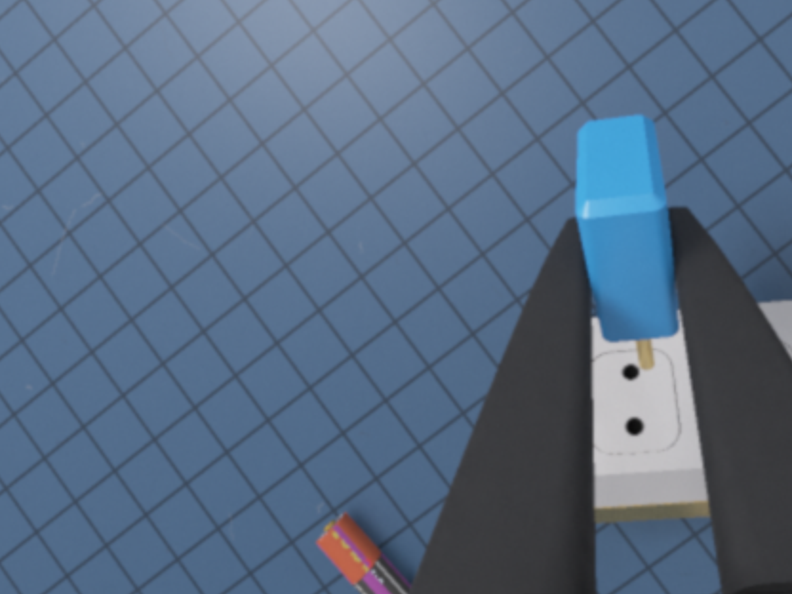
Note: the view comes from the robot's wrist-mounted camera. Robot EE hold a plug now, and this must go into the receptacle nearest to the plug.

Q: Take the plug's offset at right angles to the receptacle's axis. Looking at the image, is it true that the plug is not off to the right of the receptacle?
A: No
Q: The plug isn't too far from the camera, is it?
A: No, it isn't.
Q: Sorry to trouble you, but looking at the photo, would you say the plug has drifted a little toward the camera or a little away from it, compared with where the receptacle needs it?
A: toward
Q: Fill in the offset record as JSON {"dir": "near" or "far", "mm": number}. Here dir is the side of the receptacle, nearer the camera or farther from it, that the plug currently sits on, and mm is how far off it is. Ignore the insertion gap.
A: {"dir": "near", "mm": 4}
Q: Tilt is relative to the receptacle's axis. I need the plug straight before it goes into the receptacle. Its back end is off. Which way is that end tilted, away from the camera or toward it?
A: Away from the camera.
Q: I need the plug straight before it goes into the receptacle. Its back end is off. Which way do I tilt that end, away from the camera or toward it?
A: Toward the camera.
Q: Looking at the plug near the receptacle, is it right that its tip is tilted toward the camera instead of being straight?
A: Yes
